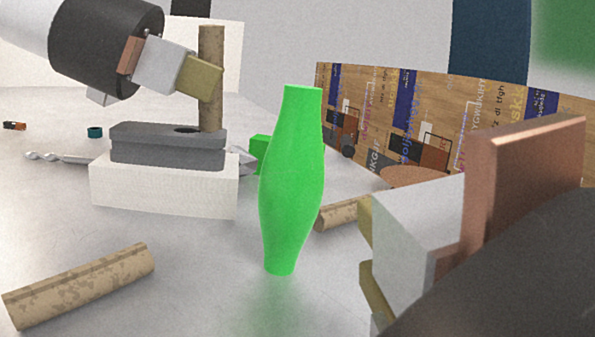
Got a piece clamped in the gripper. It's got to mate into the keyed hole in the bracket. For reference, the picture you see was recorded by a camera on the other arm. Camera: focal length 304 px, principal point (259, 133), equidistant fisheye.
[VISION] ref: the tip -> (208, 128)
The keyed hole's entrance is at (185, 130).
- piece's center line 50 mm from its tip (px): (209, 59)
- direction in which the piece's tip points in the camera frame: [-0.06, 0.91, 0.41]
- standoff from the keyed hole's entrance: 2 mm
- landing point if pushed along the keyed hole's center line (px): (208, 130)
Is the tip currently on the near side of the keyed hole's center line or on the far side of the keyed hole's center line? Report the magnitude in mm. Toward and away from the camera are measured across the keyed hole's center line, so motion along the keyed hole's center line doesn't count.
Unclear from this view: somewhere between 1 mm to the near side and 13 mm to the far side. A closer look or another angle would help.
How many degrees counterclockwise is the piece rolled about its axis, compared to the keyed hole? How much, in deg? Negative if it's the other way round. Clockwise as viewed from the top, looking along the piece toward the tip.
+1
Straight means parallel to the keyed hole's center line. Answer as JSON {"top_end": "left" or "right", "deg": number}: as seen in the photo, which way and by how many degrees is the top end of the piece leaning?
{"top_end": "left", "deg": 4}
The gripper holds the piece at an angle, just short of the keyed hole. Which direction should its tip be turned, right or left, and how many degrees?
Left, 4 degrees
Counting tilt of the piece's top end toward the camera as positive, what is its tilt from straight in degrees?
11°
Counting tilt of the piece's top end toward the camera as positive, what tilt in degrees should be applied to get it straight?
-11°
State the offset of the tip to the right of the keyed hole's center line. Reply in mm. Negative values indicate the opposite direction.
+16
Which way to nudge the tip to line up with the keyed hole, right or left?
left
